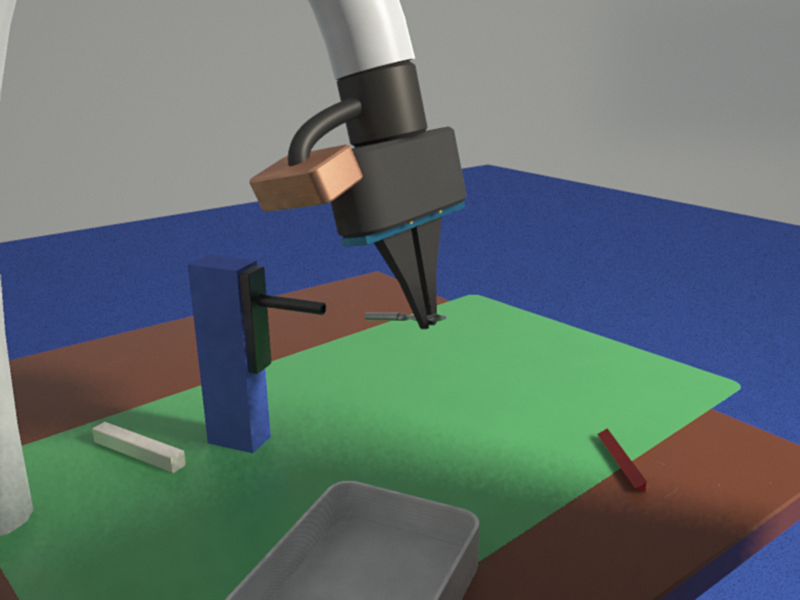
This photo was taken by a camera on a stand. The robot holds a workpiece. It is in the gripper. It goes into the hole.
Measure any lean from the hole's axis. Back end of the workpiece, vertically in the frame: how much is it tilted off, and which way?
5.1°, up
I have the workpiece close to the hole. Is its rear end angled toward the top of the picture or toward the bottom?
Top
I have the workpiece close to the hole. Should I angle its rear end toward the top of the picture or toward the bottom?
Bottom
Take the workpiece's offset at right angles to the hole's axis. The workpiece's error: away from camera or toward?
Away from the camera.
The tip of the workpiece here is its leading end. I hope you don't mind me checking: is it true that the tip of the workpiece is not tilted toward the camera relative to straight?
Yes
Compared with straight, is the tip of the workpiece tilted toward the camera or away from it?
The tip is tilted 21.2° away from the camera.
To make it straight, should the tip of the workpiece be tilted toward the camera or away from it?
The tip should be tilted 21.2° toward the camera.
